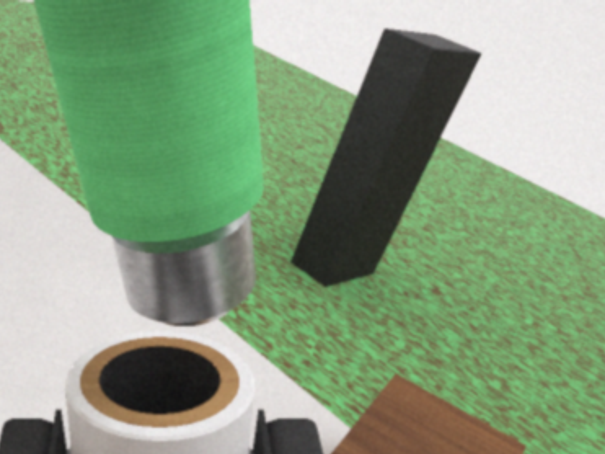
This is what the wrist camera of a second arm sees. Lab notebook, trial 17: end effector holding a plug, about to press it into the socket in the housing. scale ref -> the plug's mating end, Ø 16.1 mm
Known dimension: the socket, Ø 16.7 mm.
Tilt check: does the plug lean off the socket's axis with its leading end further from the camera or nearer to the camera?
Further

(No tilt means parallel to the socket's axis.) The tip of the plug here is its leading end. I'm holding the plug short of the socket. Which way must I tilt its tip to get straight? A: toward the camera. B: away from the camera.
A

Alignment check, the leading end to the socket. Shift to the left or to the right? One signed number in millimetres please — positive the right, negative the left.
-4.1

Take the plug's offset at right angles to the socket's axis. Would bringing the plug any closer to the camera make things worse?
Yes

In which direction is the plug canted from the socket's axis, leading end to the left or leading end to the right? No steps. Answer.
Right

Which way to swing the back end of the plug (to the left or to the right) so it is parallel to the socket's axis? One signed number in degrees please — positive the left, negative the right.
-10

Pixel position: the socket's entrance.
(159, 377)

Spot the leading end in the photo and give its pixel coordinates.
(192, 299)

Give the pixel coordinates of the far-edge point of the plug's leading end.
(191, 275)

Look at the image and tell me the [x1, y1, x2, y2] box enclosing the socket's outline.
[98, 346, 220, 414]

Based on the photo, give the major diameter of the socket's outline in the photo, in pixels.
122 px

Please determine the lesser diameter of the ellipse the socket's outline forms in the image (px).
69 px

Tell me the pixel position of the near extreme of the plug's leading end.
(194, 326)

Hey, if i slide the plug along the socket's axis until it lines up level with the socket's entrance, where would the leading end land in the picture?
(190, 382)

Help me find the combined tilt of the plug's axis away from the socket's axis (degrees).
12°
